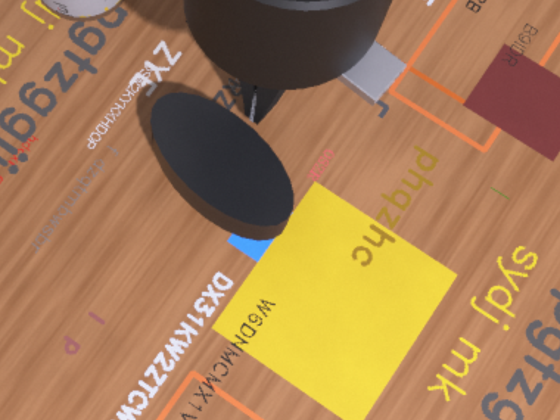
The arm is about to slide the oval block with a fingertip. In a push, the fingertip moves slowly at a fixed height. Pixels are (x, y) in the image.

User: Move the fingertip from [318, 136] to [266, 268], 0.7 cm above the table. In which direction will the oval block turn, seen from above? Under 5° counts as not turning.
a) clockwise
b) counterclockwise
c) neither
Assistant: a
